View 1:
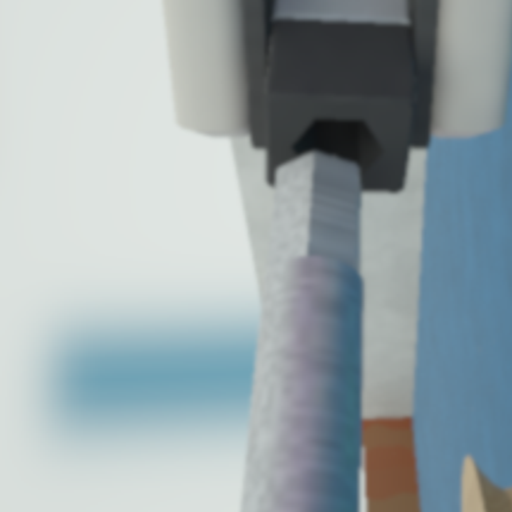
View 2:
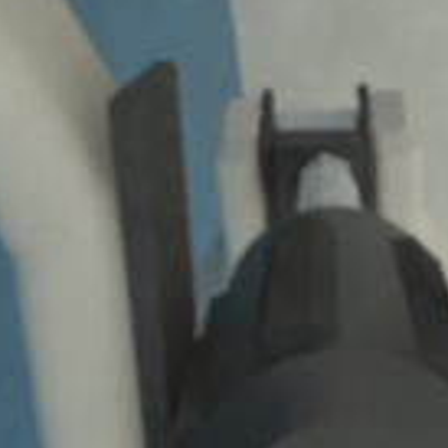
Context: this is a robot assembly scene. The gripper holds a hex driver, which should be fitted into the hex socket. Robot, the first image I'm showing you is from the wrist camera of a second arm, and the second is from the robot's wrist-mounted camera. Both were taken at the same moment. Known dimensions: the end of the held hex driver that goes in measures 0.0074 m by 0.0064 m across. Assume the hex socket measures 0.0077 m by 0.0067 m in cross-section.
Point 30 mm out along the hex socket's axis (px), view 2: (314, 259)
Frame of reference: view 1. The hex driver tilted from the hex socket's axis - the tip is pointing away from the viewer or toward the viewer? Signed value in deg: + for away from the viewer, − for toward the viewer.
-4
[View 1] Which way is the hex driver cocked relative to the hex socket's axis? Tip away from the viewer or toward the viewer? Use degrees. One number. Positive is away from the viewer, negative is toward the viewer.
-4
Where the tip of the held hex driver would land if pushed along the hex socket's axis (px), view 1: (320, 160)
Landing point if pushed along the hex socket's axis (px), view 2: (327, 177)
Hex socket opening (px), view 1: (337, 149)
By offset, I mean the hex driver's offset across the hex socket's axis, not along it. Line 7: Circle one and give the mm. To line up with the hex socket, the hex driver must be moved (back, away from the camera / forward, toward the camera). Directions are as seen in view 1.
Forward, toward the camera, 1 mm
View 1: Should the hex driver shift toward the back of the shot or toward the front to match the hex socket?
Toward the front
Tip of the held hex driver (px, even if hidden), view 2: (327, 180)
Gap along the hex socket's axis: 2 mm
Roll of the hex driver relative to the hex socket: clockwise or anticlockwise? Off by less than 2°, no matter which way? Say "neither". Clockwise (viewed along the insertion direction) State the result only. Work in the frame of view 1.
Clockwise
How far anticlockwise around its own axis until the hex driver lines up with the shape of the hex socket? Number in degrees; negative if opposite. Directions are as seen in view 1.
21
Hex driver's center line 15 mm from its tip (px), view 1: (310, 345)
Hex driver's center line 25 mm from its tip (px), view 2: (329, 221)
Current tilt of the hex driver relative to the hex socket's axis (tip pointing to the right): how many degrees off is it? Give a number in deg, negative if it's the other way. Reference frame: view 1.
1
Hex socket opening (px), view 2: (317, 187)
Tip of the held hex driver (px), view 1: (320, 176)
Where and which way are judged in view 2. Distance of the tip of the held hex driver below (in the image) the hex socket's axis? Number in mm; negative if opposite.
-1
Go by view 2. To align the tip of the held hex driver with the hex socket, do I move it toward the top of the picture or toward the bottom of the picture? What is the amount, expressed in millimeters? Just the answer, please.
Down, 1 mm
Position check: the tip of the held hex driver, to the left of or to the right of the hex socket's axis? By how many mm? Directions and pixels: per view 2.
Right, 1 mm
